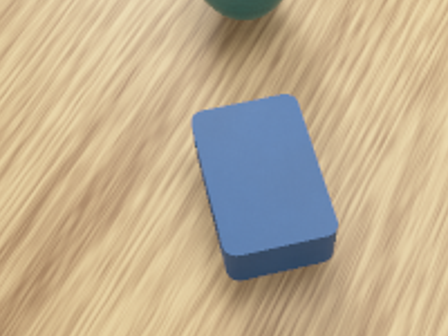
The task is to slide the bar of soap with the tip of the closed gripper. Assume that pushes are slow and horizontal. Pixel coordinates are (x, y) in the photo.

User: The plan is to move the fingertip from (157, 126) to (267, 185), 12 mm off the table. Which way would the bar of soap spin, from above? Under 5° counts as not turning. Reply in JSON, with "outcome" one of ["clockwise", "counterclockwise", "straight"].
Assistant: {"outcome": "clockwise"}
